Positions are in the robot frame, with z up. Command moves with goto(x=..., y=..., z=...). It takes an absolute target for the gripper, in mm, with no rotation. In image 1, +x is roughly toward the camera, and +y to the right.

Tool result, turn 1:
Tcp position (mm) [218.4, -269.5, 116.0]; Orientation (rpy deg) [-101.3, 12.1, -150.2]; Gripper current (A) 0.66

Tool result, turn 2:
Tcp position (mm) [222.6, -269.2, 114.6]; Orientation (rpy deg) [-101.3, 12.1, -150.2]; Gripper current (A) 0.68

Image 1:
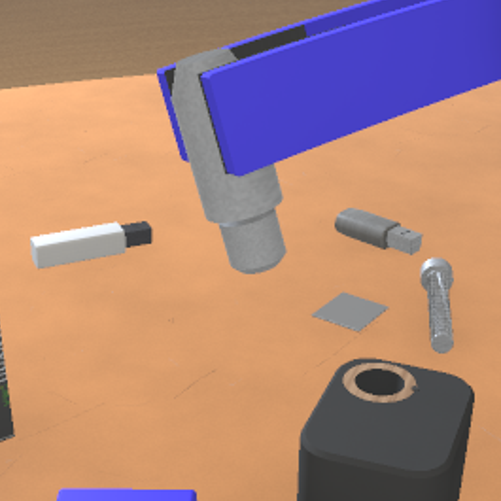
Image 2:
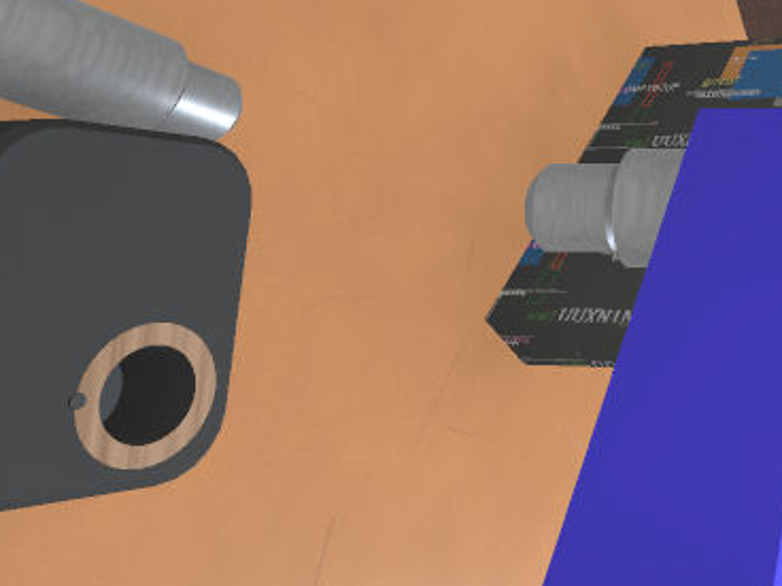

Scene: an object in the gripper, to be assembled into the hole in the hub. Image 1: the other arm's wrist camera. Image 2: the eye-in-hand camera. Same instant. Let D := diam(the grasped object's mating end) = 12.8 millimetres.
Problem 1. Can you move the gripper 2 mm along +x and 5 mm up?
goto(x=224.6, y=-269.2, z=119.6)
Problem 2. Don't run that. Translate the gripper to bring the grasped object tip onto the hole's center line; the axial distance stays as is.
goto(x=205.2, y=-238.8, z=114.6)
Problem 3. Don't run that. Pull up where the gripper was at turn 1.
[218.4, -269.5, 116.0]
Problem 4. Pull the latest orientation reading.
[-101.3, 12.1, -150.2]
